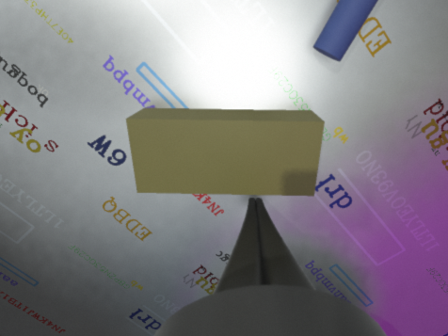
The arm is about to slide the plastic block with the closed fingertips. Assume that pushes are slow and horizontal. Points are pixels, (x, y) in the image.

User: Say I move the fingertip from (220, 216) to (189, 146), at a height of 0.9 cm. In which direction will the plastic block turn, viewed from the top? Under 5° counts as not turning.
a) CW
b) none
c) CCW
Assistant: a
